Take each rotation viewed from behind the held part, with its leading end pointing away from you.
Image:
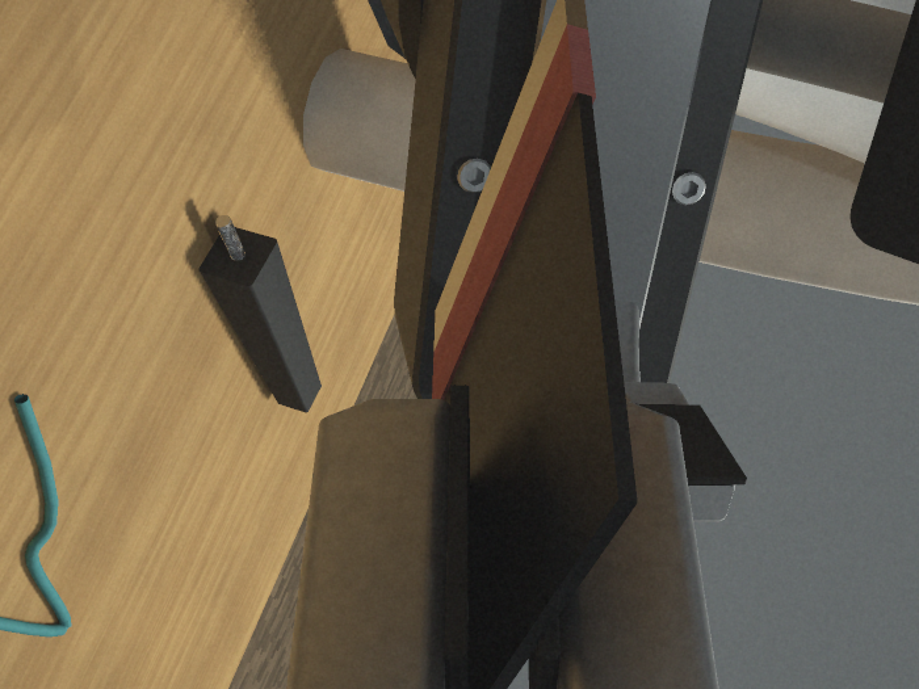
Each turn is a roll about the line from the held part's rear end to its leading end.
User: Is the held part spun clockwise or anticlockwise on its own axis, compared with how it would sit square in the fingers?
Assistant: clockwise
